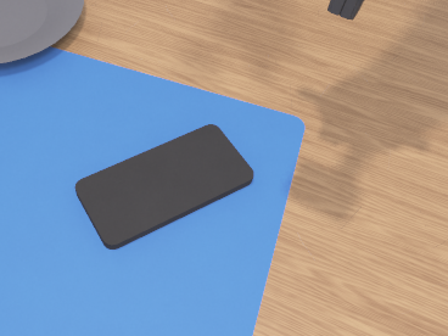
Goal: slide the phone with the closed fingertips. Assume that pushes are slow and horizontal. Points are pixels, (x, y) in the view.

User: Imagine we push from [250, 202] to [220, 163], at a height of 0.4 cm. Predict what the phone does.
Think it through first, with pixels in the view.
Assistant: In the view, it goes mostly up.
The center of mass is at [165, 182].
The push's line passes right of the center of mass.
Pushing up, right of the center of mass, turns it counterclockwise.
Answer: It slides, and turns counterclockwise by about 20° (seen from above).
